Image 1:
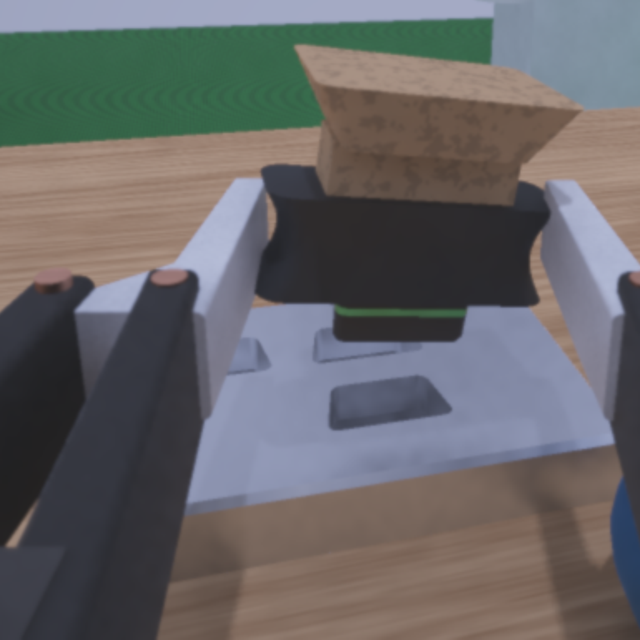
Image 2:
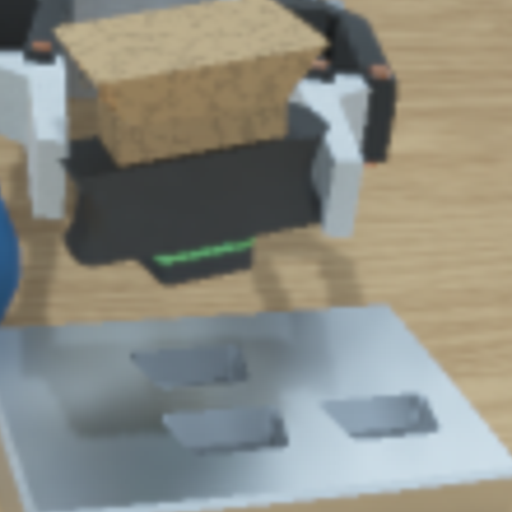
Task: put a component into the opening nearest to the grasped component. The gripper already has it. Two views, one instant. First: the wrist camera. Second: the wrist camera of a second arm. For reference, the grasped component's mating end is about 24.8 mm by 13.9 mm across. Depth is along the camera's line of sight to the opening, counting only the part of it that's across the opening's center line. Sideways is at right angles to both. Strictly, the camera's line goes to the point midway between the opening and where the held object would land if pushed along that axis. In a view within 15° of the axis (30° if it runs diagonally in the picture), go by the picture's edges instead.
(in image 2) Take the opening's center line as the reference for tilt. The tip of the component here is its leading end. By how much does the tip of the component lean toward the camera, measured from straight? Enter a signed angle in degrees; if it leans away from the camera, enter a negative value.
-3°
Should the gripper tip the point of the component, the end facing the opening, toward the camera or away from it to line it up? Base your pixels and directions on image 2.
Toward the camera
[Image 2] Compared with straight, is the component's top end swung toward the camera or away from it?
The top end is swung toward the camera.
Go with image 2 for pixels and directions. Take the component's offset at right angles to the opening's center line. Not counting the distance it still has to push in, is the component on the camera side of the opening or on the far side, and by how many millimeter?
On the far side, 5 mm.
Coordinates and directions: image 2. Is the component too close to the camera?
No.
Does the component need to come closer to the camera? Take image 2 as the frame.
Yes.
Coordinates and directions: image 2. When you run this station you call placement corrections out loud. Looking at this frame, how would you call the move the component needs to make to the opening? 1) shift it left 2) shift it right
2
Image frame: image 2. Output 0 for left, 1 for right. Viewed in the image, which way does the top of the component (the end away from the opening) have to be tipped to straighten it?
1
